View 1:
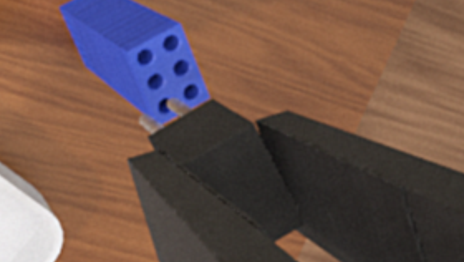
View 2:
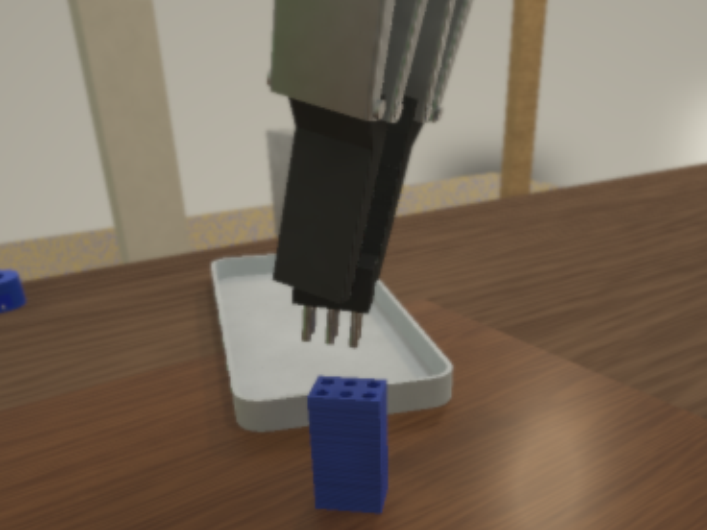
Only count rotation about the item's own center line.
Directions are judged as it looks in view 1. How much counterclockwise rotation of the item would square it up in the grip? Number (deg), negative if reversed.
-13.2

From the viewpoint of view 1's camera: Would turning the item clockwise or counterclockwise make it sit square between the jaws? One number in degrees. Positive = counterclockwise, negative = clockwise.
-13.2

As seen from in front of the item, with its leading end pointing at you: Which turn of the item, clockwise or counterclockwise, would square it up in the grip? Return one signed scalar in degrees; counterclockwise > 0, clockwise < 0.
13.2

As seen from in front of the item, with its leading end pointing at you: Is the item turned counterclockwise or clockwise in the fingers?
clockwise
